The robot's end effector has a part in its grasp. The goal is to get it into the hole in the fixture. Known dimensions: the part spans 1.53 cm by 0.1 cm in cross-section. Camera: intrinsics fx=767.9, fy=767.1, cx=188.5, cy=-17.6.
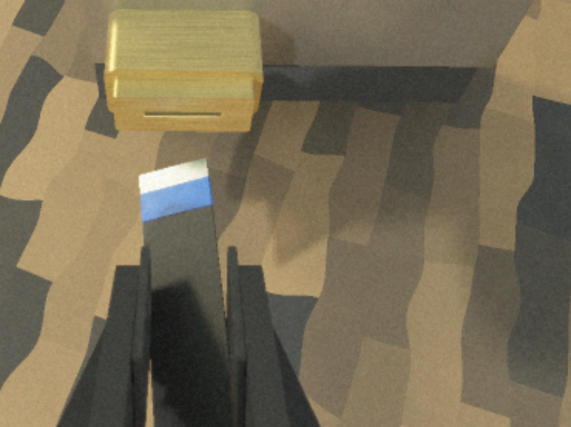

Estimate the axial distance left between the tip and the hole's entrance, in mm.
7.9 mm

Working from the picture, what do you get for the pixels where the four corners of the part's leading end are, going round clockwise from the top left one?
(139, 175), (205, 157), (207, 159), (141, 177)

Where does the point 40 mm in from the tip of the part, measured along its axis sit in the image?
(191, 377)

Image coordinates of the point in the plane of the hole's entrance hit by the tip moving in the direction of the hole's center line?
(173, 133)

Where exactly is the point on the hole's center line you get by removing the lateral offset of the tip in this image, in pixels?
(183, 149)

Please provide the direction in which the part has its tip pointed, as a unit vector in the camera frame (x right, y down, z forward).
[-0.09, -0.78, 0.62]

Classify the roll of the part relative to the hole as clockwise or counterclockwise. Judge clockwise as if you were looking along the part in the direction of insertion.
counterclockwise

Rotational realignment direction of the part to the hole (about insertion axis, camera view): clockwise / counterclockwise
clockwise

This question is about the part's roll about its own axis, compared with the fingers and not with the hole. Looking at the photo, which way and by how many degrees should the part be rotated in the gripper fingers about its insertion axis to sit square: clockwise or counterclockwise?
clockwise, 23°

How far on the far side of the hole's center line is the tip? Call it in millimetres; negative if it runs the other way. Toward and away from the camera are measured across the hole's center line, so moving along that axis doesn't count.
+8.4

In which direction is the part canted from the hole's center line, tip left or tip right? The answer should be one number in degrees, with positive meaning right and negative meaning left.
-5

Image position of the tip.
(173, 167)

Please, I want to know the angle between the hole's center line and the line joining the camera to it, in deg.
61°

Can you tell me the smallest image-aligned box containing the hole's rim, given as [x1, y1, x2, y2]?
[144, 112, 221, 117]
